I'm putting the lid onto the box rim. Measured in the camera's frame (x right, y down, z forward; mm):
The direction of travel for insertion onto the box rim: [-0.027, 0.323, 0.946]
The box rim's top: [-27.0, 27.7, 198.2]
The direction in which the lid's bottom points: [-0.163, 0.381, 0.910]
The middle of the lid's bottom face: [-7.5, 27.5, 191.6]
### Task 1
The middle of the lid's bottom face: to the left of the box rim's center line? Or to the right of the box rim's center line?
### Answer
Right
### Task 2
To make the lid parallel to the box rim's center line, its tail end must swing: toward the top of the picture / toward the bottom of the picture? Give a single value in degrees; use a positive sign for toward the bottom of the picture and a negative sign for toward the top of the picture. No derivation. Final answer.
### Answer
4
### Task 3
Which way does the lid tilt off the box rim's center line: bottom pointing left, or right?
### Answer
Left
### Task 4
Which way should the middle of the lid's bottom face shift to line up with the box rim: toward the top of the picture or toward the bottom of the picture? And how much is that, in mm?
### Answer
Up, 1.9 mm
